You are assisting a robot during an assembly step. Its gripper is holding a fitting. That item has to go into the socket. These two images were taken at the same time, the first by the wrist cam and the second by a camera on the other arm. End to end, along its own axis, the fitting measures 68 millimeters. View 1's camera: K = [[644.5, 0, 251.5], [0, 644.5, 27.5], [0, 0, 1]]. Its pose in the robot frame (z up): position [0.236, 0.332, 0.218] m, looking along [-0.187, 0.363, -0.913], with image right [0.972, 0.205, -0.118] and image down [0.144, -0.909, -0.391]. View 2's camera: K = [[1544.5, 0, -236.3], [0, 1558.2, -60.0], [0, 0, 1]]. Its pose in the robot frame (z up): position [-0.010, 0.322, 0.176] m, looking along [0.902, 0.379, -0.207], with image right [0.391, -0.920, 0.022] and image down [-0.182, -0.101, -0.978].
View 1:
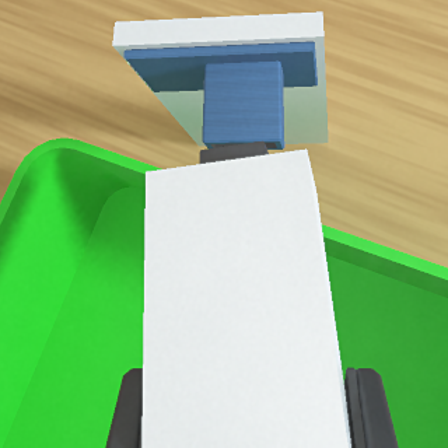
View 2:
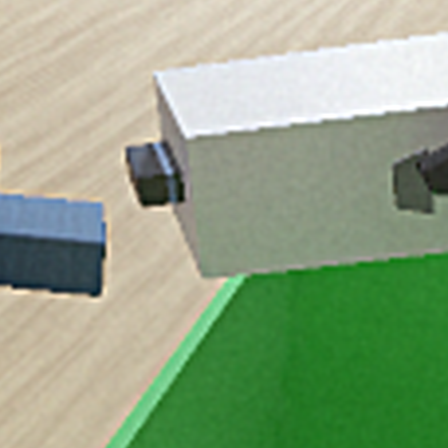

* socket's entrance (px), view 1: (244, 146)
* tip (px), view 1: (234, 150)
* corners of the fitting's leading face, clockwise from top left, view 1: (201, 149), (263, 140), (266, 150), (206, 158)
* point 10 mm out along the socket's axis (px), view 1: (243, 194)
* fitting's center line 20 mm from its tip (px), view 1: (241, 256)
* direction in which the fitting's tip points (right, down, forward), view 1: [-0.08, -0.82, 0.57]
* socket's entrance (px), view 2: (103, 248)
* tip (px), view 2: (132, 176)
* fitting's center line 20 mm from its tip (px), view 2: (269, 159)
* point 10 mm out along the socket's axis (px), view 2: (171, 255)
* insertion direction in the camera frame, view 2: [-0.98, -0.06, 0.18]
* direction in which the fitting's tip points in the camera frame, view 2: [-0.98, 0.14, 0.12]
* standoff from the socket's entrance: 3.4 mm
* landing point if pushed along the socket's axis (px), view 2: (108, 174)
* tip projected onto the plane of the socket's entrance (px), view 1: (234, 132)
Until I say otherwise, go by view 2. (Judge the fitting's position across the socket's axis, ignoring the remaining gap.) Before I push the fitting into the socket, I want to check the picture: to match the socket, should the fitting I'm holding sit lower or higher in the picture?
lower
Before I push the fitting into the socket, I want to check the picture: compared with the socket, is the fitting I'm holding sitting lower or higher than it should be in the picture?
higher
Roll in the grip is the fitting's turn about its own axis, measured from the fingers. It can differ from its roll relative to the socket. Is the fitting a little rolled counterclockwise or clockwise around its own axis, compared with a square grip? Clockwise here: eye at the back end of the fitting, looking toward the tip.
counterclockwise
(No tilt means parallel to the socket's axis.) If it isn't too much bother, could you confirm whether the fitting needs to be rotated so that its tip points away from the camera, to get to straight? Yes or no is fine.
Yes
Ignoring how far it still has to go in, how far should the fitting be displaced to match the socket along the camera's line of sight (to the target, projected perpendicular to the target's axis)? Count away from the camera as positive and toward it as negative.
+4.6 mm
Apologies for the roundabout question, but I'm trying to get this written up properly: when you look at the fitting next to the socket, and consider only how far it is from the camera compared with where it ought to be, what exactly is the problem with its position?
It's too close to the camera
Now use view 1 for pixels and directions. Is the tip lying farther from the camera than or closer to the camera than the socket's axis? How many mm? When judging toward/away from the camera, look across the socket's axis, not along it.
11.7 mm closer
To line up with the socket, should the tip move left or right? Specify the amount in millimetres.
2.0 mm right
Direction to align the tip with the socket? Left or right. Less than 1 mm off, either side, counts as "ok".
right
